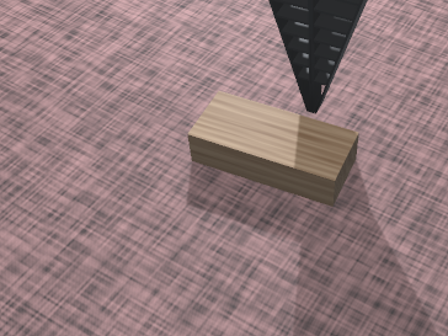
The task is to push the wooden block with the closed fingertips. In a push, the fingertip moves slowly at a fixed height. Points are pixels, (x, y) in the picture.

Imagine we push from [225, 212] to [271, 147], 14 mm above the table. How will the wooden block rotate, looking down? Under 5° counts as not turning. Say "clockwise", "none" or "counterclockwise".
none
